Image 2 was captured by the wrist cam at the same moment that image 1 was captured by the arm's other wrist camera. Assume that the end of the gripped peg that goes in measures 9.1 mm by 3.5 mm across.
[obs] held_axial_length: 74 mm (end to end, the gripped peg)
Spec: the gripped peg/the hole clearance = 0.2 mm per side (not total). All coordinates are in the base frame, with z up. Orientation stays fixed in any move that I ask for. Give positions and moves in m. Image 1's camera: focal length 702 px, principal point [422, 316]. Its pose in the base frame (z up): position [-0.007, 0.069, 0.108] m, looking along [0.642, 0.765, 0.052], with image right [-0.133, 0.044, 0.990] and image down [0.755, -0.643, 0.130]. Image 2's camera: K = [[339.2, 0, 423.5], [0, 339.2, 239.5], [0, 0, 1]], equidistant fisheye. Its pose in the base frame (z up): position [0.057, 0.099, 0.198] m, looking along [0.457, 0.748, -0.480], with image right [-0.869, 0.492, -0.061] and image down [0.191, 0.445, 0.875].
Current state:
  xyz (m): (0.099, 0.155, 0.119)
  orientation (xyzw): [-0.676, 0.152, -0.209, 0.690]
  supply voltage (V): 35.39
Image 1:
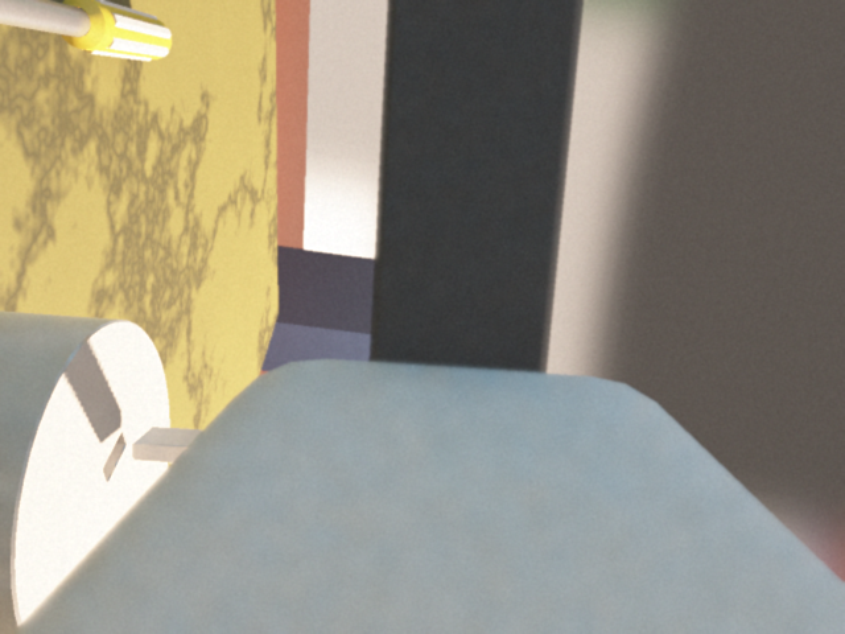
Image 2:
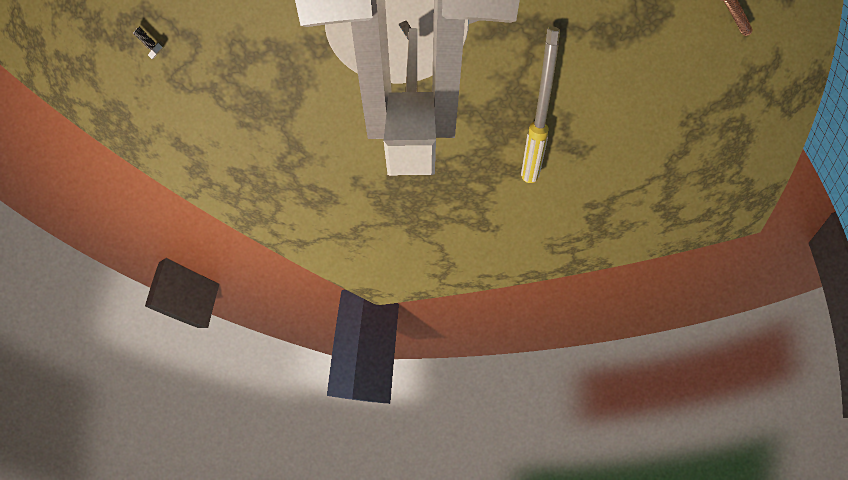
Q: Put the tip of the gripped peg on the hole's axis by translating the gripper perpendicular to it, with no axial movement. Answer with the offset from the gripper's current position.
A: (0.001, -0.002, 0.000)

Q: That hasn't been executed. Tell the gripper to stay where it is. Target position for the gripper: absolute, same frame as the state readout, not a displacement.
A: (0.099, 0.155, 0.119)

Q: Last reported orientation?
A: [-0.676, 0.152, -0.209, 0.690]
